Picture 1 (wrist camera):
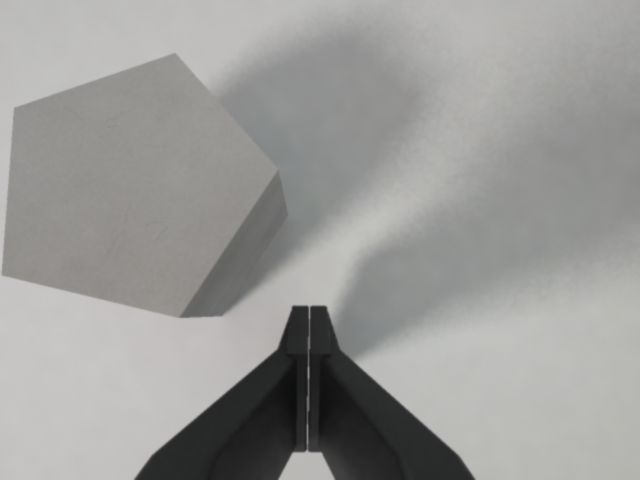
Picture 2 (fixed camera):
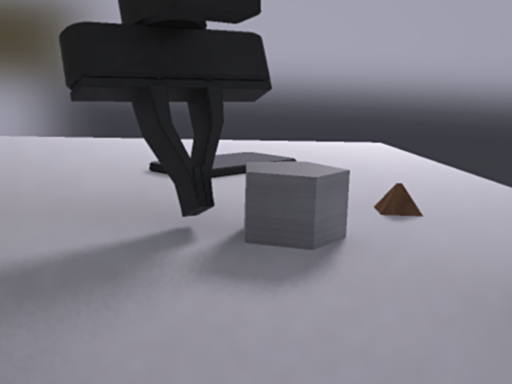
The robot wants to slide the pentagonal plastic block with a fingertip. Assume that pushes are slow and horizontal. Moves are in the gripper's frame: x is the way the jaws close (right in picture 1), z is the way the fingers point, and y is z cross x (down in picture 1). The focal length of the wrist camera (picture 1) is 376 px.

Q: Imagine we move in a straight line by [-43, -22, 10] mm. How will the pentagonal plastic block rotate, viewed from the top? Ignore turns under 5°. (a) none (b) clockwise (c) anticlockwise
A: b
